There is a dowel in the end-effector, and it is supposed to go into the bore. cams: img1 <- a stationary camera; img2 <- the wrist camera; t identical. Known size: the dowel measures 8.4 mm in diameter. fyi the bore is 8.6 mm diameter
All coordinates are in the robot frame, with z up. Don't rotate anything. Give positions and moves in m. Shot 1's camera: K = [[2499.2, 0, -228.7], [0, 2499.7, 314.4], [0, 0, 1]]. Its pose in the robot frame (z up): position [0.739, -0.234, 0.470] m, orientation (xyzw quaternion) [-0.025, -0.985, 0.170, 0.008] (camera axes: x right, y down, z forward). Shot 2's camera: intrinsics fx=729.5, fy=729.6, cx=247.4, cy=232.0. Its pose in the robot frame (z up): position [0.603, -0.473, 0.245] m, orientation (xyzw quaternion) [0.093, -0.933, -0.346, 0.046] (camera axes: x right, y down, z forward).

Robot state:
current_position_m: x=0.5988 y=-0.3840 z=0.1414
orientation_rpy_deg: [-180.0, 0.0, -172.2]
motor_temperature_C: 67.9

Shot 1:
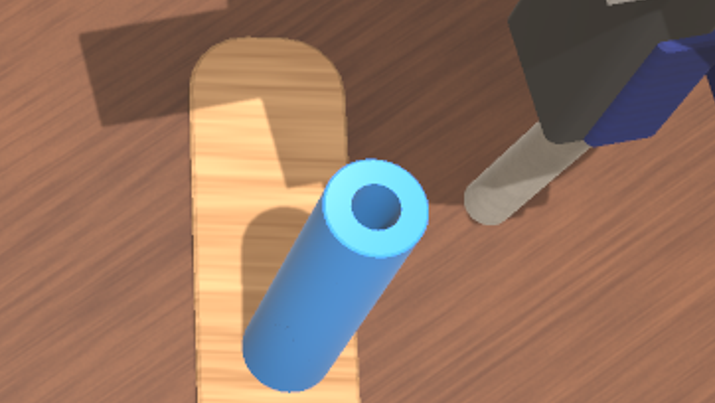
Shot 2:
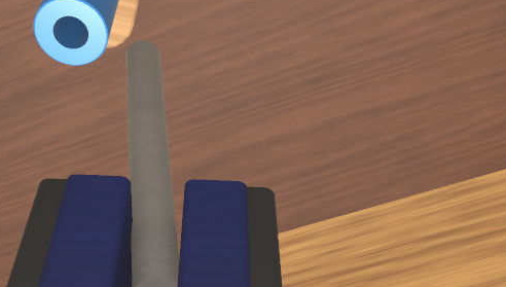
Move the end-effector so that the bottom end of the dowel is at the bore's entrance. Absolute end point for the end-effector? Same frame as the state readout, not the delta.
x=0.6168 y=-0.3852 z=0.1384
